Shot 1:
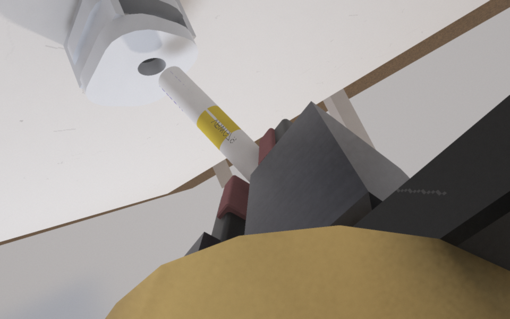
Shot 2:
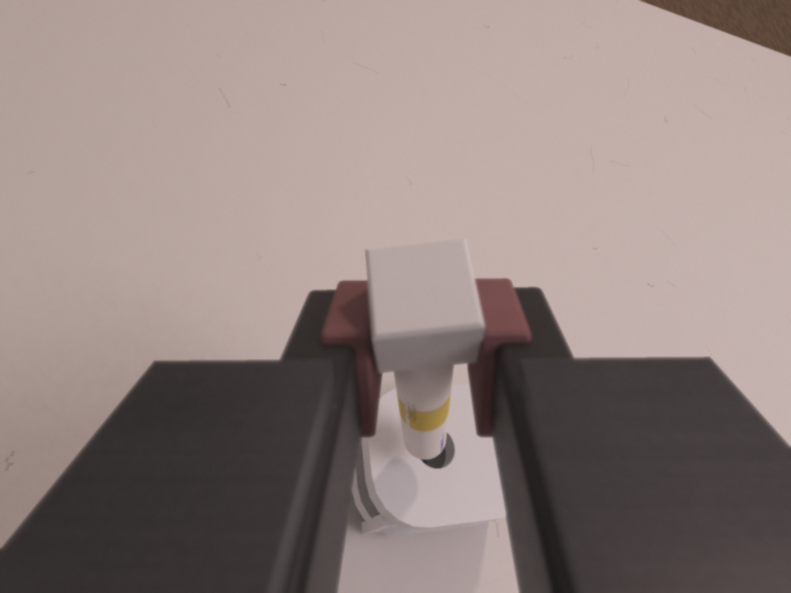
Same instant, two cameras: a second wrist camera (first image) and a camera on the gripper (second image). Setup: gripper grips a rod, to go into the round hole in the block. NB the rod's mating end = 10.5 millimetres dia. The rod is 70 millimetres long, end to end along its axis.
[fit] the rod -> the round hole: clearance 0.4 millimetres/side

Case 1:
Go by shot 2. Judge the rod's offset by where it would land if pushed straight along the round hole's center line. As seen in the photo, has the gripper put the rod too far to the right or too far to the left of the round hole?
It has put it too far to the left.

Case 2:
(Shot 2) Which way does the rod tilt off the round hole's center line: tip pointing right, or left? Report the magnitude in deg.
right, 21°

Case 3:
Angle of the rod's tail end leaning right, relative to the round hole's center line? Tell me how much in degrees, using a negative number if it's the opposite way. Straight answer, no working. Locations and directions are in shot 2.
-21

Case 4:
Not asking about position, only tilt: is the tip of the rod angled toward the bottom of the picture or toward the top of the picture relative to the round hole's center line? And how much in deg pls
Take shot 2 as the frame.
down, 1°

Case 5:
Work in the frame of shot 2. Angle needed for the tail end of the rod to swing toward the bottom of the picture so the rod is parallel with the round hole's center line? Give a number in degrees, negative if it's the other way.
1

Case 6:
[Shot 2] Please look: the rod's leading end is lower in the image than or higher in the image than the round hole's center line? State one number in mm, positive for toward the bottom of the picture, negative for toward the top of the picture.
0.6

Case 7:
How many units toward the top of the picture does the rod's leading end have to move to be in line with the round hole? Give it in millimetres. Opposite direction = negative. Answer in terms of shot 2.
0.6

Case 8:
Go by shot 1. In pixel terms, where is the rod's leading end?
(170, 78)

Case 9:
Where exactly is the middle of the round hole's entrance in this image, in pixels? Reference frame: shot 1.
(152, 67)

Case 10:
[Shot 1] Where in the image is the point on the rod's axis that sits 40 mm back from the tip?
(240, 149)

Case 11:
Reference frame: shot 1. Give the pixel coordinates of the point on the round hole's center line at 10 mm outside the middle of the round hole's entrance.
(161, 88)

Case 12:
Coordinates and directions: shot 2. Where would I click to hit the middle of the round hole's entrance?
(435, 447)

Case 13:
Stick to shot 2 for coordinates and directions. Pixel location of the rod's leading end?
(424, 438)

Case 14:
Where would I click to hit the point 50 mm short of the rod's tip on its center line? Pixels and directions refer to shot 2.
(423, 351)

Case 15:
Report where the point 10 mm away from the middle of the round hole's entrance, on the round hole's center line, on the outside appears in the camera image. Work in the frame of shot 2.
(450, 437)

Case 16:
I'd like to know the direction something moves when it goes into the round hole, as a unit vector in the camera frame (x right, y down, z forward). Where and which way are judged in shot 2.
[-0.31, 0.47, 0.83]

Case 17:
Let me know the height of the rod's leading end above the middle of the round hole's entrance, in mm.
10.0 mm

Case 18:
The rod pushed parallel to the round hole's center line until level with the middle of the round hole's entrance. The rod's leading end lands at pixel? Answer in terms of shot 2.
(411, 447)

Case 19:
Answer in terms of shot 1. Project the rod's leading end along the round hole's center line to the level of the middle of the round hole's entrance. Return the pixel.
(161, 56)
